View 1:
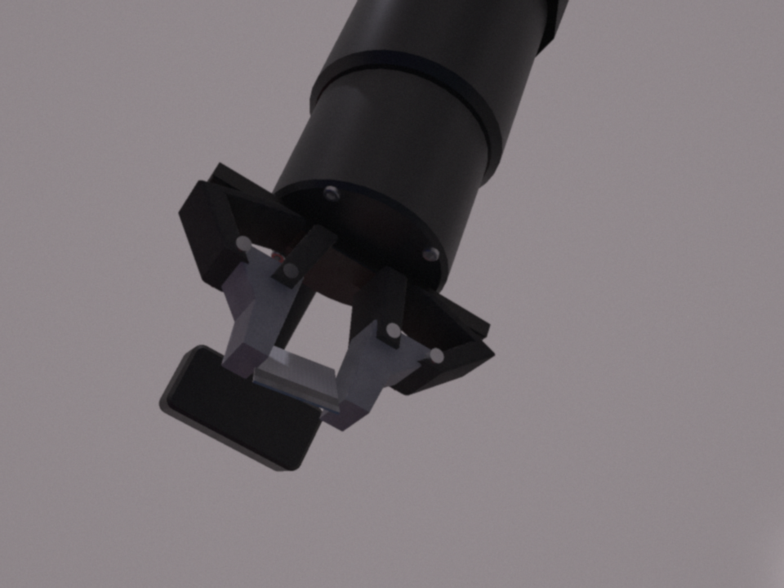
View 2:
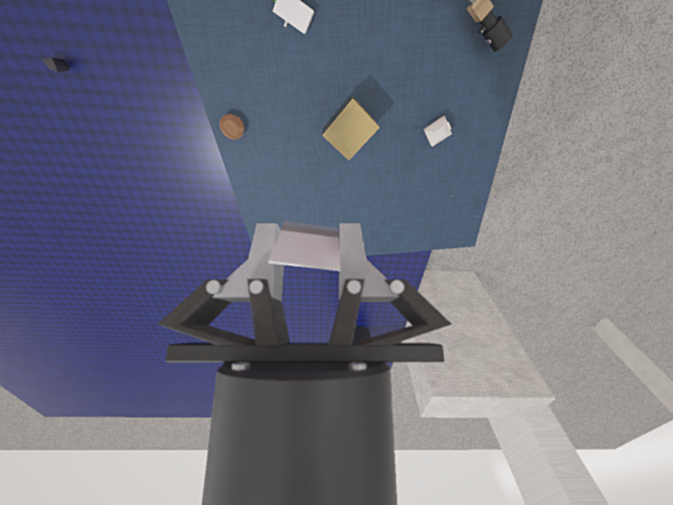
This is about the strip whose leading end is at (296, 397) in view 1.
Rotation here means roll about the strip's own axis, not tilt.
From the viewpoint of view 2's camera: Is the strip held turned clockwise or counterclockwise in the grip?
clockwise

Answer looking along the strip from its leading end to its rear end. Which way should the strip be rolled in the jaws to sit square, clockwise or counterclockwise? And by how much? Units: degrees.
clockwise, 9°

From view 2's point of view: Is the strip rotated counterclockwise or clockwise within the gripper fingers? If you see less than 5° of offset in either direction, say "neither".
clockwise

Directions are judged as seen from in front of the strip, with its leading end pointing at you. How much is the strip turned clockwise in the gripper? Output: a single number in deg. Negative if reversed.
-9
